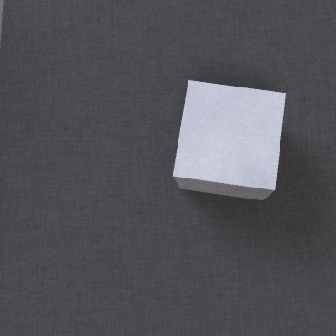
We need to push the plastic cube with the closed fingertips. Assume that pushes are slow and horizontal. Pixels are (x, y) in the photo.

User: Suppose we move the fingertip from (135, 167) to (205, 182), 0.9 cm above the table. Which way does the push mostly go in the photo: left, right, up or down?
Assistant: right

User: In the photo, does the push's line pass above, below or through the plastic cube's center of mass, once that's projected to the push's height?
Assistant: Below it

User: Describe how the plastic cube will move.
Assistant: It slides, and turns counterclockwise by about 25° (seen from above).
